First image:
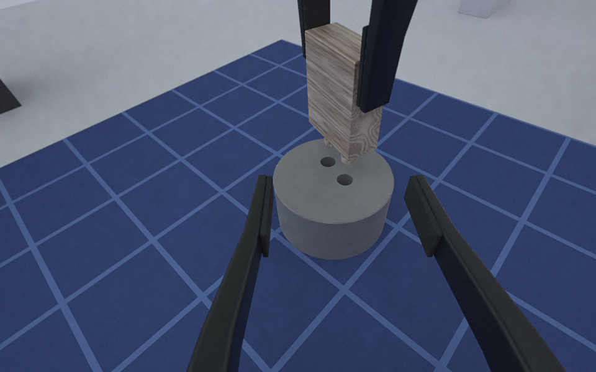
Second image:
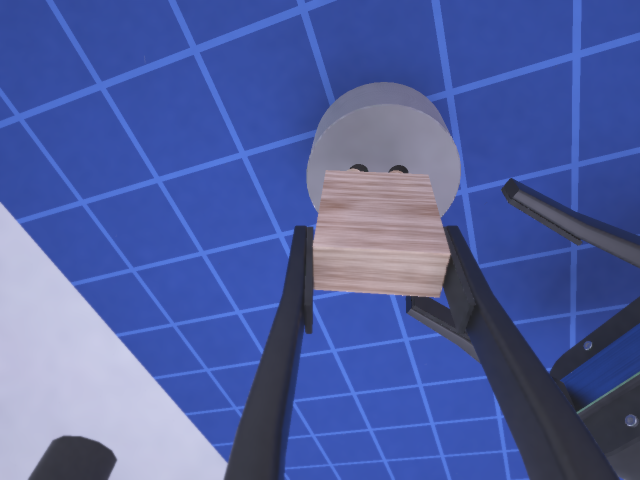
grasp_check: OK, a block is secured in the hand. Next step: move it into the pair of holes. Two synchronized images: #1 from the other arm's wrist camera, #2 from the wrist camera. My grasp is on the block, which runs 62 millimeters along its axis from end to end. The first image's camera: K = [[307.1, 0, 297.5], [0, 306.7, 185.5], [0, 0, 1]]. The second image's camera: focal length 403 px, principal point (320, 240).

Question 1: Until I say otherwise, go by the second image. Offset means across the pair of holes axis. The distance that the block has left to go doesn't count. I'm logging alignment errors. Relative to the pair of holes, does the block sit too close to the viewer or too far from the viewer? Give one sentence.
It sits too close to the viewer.
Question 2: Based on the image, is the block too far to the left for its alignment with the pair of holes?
Yes
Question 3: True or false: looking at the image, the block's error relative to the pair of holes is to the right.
False
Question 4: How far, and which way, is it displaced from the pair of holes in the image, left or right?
1.9 mm left
